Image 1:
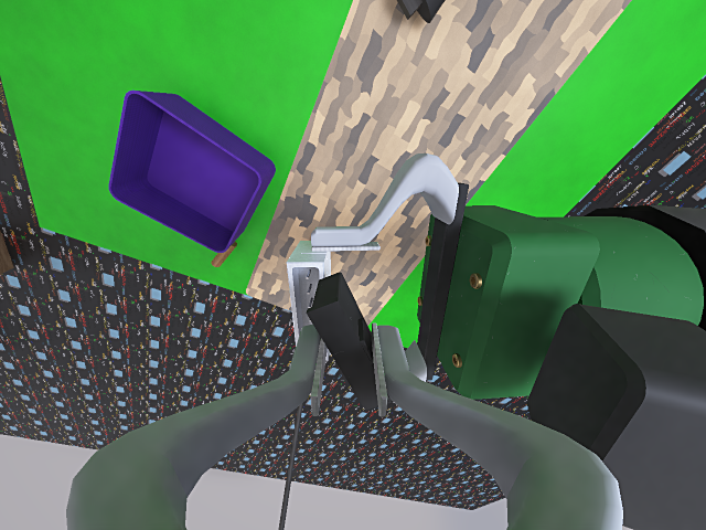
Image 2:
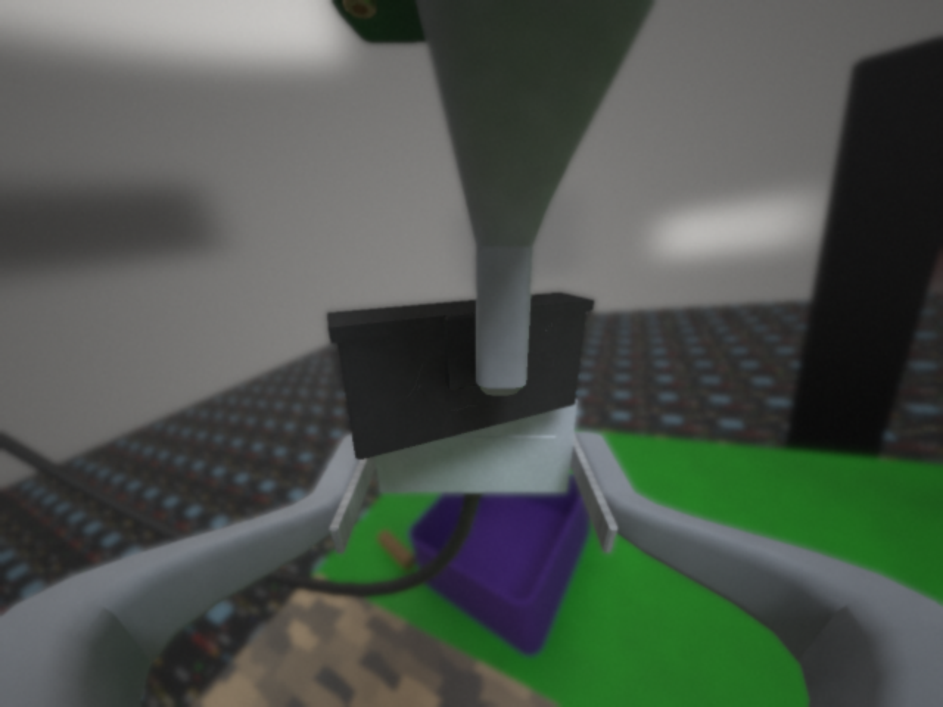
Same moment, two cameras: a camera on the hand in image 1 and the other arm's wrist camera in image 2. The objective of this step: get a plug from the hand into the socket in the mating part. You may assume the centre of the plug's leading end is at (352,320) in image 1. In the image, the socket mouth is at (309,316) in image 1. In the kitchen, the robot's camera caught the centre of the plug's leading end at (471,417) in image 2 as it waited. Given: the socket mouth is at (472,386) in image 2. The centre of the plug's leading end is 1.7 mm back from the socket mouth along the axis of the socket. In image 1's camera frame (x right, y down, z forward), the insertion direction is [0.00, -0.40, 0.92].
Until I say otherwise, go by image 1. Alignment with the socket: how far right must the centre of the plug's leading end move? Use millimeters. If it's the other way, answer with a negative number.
-15.7

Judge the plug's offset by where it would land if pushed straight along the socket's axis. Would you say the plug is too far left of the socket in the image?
No

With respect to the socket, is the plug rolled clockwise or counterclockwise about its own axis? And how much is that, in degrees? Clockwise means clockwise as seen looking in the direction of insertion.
Counterclockwise, 24 degrees

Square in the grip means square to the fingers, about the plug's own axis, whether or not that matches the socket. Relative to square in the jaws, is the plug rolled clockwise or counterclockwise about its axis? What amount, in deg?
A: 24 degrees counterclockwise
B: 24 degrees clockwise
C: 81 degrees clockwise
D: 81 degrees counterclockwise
A
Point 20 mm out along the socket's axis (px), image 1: (297,357)
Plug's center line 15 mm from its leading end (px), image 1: (353,350)
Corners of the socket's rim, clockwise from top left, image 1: (291,267), (318,267), (323,358), (301,358)
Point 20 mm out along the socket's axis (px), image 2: (472,296)
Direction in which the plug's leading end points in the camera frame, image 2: [0.01, 0.94, 0.35]
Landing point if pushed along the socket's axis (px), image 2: (471,425)
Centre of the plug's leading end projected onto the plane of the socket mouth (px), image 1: (352,317)

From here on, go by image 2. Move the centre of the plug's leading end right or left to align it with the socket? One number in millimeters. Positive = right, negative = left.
0.2
